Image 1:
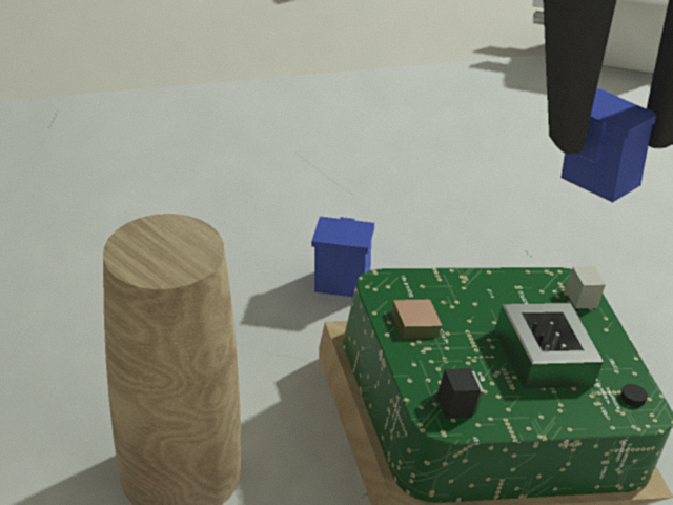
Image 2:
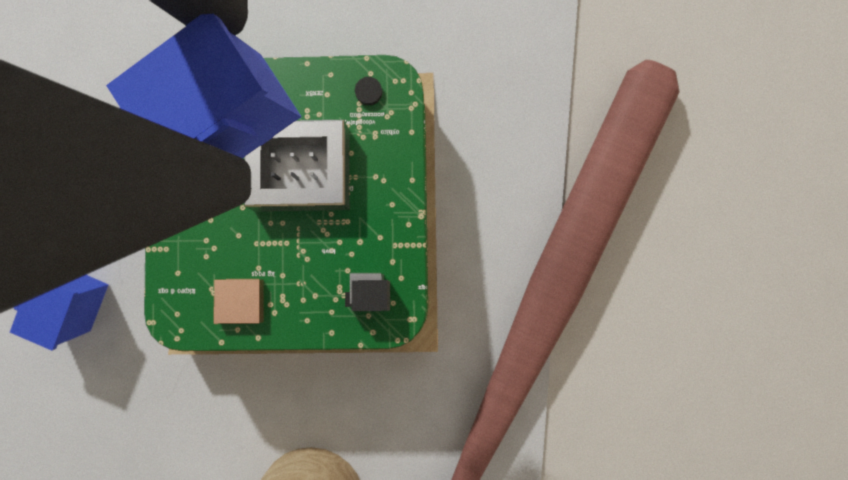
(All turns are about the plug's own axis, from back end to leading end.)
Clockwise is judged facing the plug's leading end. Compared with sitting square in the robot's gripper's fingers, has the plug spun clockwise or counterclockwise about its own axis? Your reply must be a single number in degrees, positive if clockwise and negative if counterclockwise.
32
